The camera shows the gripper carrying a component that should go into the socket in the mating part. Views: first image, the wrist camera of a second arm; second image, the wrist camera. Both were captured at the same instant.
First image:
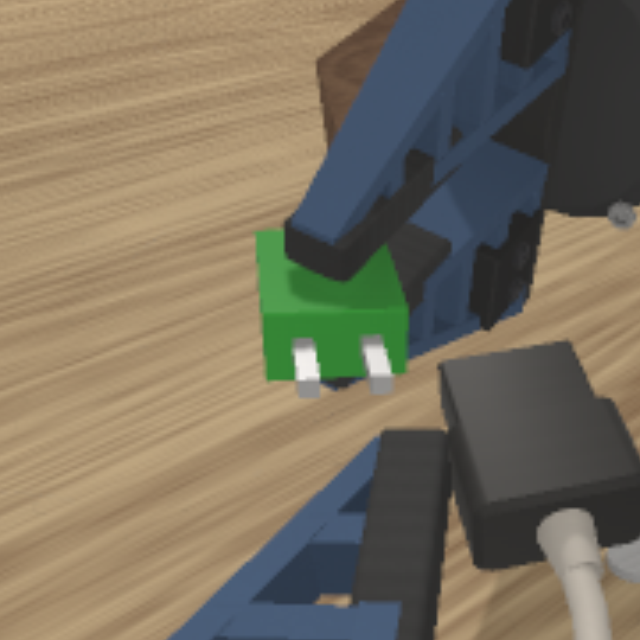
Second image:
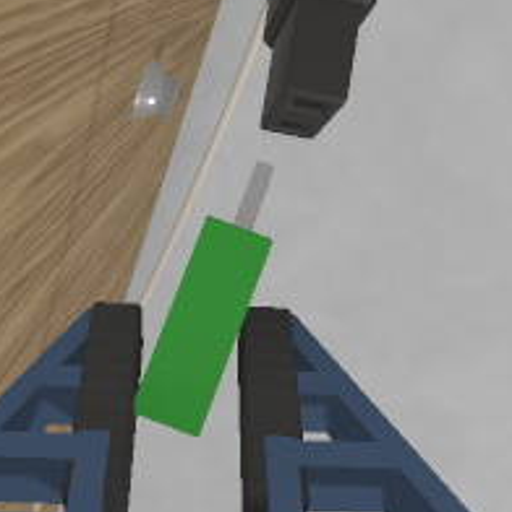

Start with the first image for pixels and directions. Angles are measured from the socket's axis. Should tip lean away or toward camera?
away
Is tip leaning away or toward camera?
toward
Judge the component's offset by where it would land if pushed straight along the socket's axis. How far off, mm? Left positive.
17.5 mm
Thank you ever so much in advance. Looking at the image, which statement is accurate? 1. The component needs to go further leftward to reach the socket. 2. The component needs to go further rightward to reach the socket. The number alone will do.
2
